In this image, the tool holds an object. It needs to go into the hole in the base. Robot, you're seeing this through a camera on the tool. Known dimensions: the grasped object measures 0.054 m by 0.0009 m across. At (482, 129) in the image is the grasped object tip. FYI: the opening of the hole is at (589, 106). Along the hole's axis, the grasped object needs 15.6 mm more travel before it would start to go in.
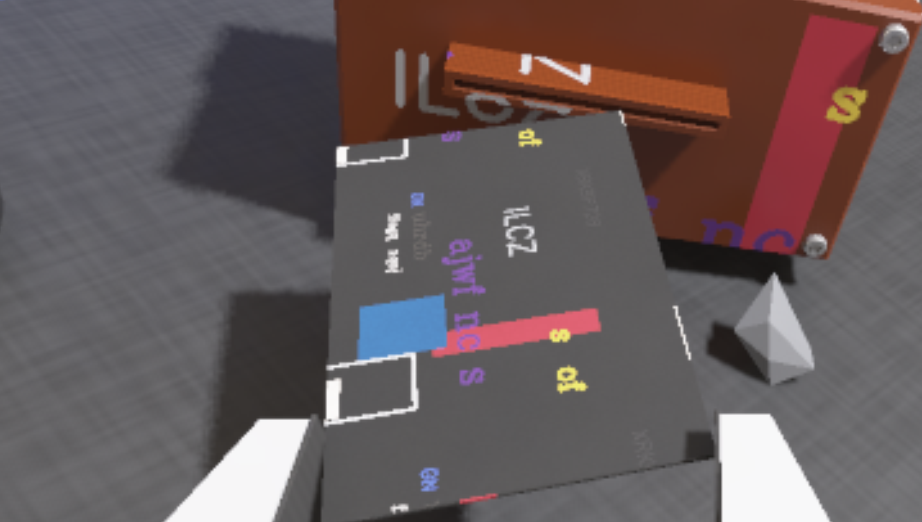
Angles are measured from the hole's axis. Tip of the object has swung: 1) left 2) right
1
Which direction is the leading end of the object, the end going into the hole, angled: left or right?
left
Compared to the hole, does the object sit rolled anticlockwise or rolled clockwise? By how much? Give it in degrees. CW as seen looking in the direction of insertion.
Anticlockwise, 13.3°
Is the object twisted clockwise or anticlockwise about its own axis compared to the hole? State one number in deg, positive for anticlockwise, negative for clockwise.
+13.3
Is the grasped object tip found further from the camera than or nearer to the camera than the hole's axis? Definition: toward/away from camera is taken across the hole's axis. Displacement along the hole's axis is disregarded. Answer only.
Nearer
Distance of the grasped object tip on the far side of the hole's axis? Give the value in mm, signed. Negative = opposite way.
-1.0
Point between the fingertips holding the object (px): (522, 440)
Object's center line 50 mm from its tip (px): (503, 309)
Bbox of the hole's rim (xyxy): [459, 81, 713, 129]
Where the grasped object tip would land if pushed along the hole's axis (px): (489, 86)
